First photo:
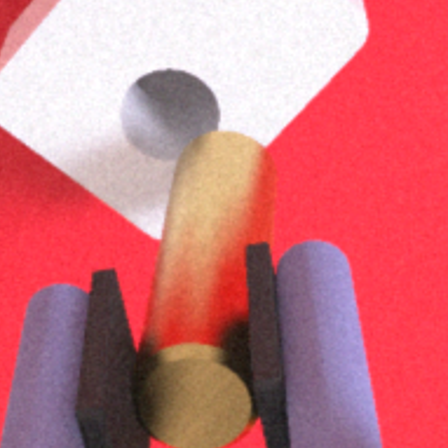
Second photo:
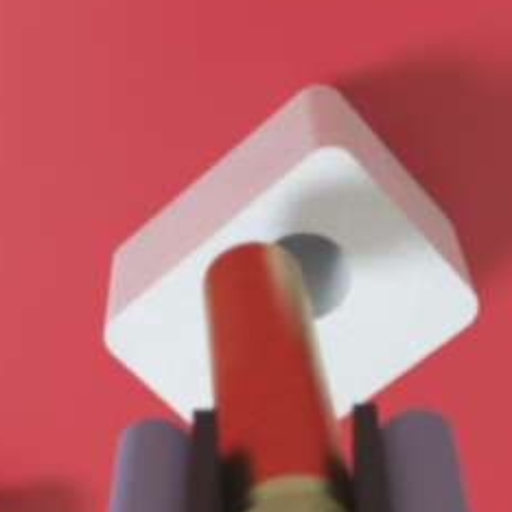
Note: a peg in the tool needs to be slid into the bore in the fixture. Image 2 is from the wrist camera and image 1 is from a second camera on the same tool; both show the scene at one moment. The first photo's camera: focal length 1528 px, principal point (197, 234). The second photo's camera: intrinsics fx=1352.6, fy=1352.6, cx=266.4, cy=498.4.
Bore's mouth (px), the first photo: (169, 115)
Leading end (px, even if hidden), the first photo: (226, 173)
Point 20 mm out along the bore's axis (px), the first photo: (162, 192)
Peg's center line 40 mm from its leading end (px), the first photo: (198, 374)
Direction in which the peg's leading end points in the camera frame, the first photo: [0.08, -0.48, 0.88]
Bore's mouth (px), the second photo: (302, 278)
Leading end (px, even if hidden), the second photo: (252, 285)
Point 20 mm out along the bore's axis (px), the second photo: (313, 366)
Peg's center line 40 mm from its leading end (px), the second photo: (288, 502)
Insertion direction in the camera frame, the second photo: [-0.03, -0.60, 0.80]
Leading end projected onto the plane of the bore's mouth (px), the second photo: (250, 247)
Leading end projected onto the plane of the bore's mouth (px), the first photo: (226, 139)
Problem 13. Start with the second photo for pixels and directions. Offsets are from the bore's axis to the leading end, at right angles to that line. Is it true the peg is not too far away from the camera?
Yes
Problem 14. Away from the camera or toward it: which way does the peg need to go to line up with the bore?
away
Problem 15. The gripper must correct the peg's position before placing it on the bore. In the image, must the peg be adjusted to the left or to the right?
To the right
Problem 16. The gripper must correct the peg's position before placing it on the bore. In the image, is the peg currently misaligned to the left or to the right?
To the left
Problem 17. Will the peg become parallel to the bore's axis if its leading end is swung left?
No
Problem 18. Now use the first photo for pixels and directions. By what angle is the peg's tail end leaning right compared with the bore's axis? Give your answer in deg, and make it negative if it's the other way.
-3
